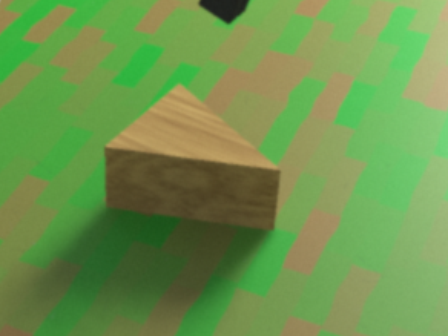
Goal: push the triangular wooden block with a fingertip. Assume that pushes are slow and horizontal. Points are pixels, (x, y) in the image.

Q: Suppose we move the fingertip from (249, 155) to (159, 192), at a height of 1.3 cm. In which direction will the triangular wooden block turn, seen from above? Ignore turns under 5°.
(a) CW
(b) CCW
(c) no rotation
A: a
